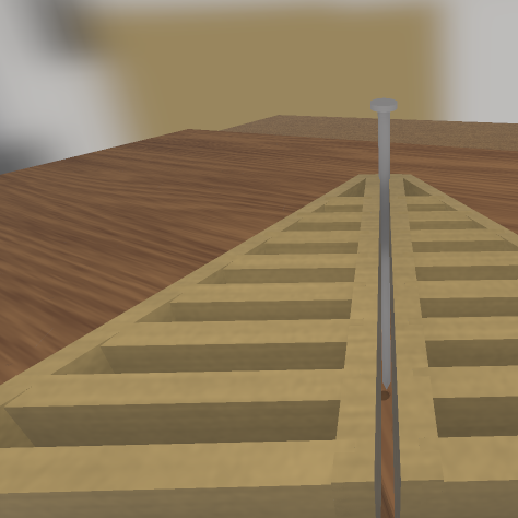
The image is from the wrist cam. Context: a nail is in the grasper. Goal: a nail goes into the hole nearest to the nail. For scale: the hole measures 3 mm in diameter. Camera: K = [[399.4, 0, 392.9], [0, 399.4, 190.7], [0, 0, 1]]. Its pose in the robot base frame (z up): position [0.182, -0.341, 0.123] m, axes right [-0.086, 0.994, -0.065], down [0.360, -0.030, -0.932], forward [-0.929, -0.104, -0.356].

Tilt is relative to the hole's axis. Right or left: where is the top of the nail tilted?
right
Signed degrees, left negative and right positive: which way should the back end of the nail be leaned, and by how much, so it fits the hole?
-2.9°
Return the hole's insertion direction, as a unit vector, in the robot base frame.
[0.00, 0.00, -1.00]
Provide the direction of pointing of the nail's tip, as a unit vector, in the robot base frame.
[-0.15, -0.08, -0.99]
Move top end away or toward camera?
away
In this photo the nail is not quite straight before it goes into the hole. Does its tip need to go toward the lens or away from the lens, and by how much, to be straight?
Toward the lens, 9.4°
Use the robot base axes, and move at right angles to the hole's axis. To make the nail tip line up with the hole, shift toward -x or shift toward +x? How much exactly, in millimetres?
-x, 0.2 mm
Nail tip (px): (386, 388)
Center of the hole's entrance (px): (383, 394)
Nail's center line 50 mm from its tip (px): (385, 228)
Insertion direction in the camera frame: [0.06, 0.93, 0.36]
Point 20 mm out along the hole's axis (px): (377, 332)
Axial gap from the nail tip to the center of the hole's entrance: 2.2 mm
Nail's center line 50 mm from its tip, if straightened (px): (369, 210)
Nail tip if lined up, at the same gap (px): (382, 388)
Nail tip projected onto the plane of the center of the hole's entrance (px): (387, 395)
